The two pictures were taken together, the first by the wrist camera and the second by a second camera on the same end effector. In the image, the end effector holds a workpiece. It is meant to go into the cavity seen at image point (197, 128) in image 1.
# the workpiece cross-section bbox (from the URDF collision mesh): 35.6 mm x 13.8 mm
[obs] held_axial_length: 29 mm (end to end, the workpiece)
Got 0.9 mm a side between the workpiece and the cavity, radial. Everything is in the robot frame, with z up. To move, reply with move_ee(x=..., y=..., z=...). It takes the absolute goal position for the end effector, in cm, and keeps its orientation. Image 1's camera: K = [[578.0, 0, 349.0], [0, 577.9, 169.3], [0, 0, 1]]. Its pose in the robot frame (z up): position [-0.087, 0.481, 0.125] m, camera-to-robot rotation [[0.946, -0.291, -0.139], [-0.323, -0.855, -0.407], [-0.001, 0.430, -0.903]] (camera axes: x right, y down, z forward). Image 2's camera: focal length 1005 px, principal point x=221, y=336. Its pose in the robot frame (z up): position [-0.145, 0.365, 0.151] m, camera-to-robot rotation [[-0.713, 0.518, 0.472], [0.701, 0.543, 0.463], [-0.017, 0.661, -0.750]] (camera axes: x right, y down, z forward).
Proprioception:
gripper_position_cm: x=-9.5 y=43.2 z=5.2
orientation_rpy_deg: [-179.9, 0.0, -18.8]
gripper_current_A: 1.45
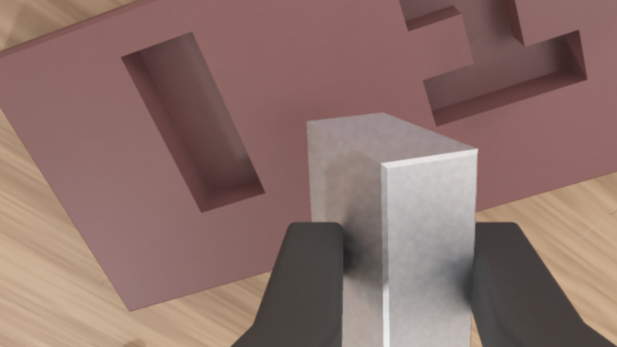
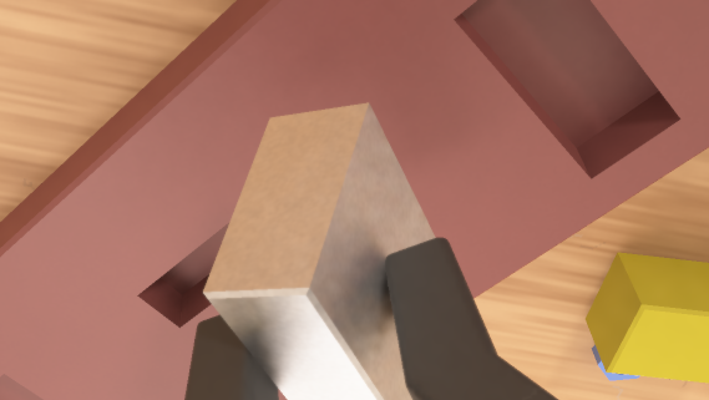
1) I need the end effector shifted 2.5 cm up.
move_ee(x=-9.5, y=43.2, z=7.7)
